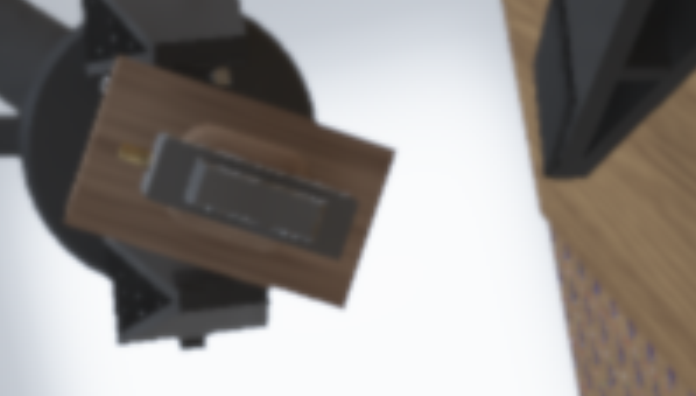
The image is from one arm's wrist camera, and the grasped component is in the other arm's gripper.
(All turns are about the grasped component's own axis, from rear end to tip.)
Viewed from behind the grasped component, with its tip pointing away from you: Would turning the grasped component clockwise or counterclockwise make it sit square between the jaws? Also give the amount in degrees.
clockwise, 24.1 deg
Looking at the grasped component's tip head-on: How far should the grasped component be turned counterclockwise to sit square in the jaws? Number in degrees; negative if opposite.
+24.1
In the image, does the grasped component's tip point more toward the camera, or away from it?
toward
